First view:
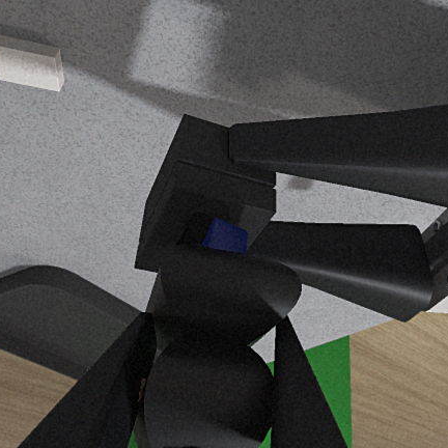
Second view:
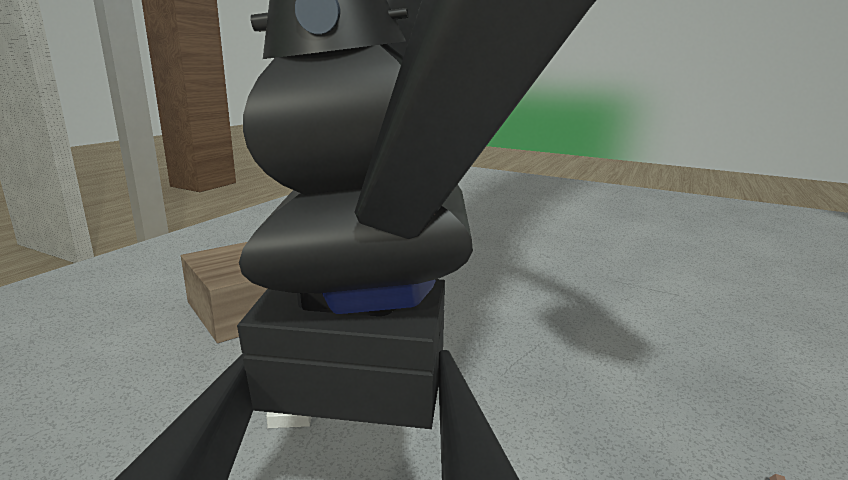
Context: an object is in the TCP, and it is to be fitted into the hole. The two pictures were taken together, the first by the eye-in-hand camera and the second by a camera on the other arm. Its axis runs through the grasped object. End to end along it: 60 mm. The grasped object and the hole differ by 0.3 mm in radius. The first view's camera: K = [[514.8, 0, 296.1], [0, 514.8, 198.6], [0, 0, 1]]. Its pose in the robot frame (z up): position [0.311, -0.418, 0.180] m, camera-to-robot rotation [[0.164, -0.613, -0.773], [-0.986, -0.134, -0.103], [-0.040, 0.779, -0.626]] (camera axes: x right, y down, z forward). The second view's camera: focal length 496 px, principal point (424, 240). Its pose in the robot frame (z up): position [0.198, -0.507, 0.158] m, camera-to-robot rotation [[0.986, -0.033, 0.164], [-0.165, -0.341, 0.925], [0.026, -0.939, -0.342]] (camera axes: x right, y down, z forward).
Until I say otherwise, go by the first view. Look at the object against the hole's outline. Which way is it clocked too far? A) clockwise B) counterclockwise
B

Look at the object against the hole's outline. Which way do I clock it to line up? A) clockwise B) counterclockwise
A

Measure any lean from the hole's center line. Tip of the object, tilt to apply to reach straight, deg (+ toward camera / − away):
-7°

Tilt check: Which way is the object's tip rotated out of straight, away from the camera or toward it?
The tip is rotated 7° toward the camera.

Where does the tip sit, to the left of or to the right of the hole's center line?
right

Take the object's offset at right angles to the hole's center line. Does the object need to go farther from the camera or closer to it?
Farther from the camera, by 5.8 mm.

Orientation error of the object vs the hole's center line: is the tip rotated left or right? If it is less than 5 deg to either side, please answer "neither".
neither

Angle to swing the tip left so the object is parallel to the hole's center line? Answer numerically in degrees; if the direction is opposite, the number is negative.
+4
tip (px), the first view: (222, 242)
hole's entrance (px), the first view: (199, 243)
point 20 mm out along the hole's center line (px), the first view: (192, 318)
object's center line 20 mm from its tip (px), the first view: (211, 323)
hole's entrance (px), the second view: (349, 299)
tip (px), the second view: (377, 299)
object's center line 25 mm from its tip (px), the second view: (357, 183)
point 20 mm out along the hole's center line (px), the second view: (343, 213)
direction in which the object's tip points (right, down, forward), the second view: [0.11, 0.92, 0.37]
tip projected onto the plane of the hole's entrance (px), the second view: (377, 311)
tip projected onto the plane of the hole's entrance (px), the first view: (223, 232)
